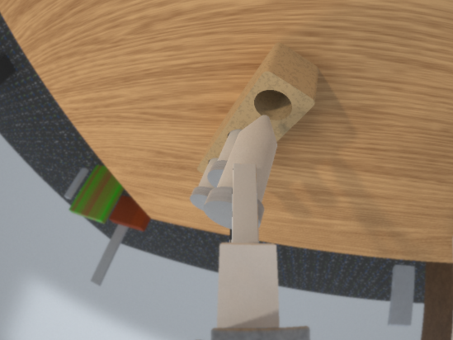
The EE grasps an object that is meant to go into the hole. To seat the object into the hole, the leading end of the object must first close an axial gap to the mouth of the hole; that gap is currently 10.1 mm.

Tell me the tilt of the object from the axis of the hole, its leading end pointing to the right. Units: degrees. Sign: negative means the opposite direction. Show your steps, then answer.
Leading end at (265, 118)
50 mm back along its center line: (244, 179)
If it were straight, that would be at (244, 179)
The difference has a component of 0.0 px to the right
At about 1.87 px/mm, that's 0.0 / 1.87 = 0.0 mm
Its tail end leans asin(0.0 / 50) = 0° that way
=> 0
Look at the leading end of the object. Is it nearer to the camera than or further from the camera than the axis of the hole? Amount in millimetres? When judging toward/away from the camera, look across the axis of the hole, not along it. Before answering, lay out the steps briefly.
Leading end at (265, 118), hole at (272, 105)
Gap along the axis ≈ 10.1 mm
Pushed straight in, it lands at (268, 108)
Its miss has a component of 4.5 px further from the camera
Scale that way ≈ 1.12 px/mm
Offset = 4.5 / 1.12 = 4.0 mm
=> 4.0 mm further
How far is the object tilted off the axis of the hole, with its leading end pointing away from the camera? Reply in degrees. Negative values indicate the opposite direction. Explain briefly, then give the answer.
Leading end at (265, 118)
50 mm back along its center line: (244, 179)
If it were straight, that would be at (244, 179)
The difference has a component of 0.0 px nearer to the camera
At about 1.03 px/mm, that's 0.0 / 1.03 = 0.0 mm
Its tail end leans asin(0.0 / 50) = 0° that way
=> 0
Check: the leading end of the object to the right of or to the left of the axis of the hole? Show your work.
Leading end at (265, 118), hole at (272, 105)
Gap along the axis ≈ 10.1 mm
Pushed straight in, it lands at (268, 108)
Its miss has a component of 3.3 px to the left
Scale that way ≈ 1.49 px/mm
Offset = 3.3 / 1.49 = 2.2 mm
=> Left
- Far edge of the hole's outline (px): (268, 119)
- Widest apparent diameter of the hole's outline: 39 px
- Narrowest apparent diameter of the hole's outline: 29 px
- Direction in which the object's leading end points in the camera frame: [0.30, -0.78, 0.55]
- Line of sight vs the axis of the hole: 40 deg
